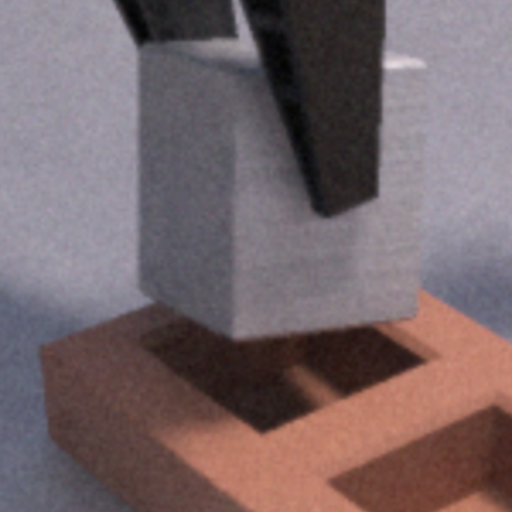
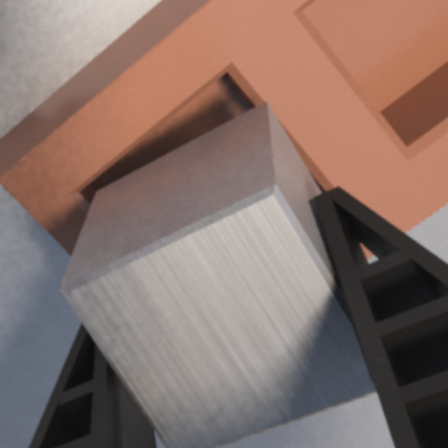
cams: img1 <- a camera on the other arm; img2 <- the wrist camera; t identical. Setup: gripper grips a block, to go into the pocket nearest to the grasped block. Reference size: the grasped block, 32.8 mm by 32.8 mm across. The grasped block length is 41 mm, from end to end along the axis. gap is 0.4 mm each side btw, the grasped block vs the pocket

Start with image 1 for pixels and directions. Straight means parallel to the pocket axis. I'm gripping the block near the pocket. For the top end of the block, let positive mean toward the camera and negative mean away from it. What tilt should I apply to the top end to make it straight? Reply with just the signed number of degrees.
16
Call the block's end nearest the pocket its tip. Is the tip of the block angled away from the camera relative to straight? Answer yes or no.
no
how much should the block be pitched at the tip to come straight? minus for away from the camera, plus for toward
-16°
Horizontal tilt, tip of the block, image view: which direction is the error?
Left
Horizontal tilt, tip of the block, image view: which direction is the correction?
Right
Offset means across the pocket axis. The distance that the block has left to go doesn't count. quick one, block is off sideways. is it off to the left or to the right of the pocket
to the left
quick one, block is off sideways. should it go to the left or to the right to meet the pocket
to the right
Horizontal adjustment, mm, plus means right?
1.3 mm
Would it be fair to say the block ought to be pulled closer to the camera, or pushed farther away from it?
pushed
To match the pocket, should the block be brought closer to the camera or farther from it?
Farther
